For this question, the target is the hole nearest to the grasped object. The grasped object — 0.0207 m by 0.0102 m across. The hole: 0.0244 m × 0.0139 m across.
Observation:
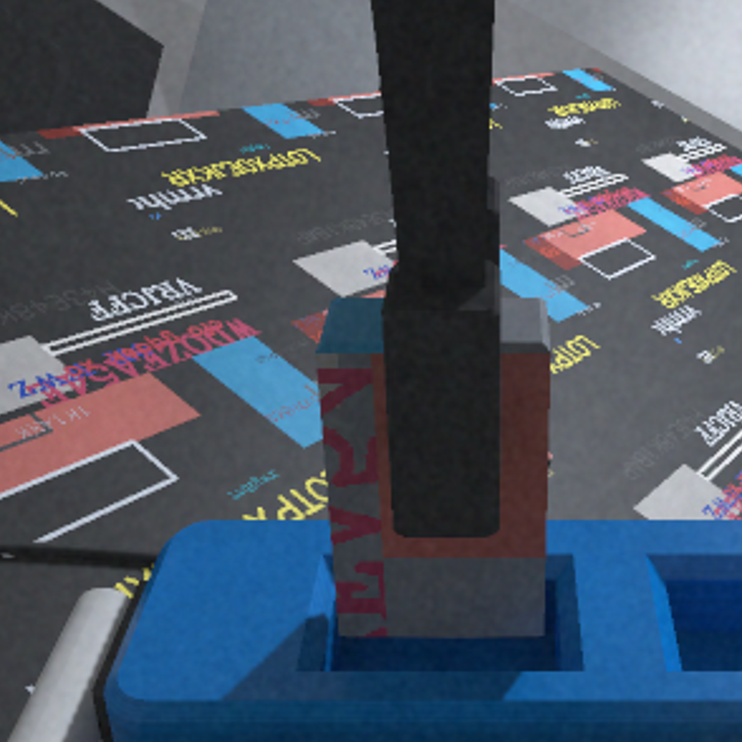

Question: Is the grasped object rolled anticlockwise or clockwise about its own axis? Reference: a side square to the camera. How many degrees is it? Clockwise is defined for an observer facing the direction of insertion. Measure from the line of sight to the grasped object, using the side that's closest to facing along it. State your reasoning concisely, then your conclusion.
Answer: Across its tip, its midline runs from (352, 607) to (535, 607)
Square to the camera, that would run from (352, 611) to (534, 603)
So it's rolled about 4° clockwise
Answer: 4° clockwise

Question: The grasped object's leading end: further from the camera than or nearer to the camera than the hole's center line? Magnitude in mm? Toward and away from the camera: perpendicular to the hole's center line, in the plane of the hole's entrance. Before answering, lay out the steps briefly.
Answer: Tip at (443, 607), hole at (443, 608)
Gap along the axis ≈ 0.2 mm
Pushed straight in, it lands at (443, 608)
Its miss has a component of 0.0 px nearer to the camera
Scale that way ≈ 6.51 px/mm
Offset = 0.0 / 6.51 = 0.0 mm
Answer: 0.0 mm

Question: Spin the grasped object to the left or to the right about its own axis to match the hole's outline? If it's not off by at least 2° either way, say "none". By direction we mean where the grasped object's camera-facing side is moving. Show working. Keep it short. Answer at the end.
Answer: Across its tip, its midline runs from (352, 607) to (535, 607)
Matched to the hole, that would run from (352, 607) to (535, 607)
So it's rolled about 0°
Answer: none
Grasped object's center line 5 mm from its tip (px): (442, 569)
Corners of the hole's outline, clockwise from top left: (336, 565), (556, 565), (562, 656), (319, 656)
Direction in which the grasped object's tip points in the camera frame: [0.00, 0.89, 0.45]
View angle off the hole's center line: 48°
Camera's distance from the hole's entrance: 12.3 cm
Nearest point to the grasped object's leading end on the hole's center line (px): (443, 607)
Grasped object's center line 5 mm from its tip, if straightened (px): (442, 569)
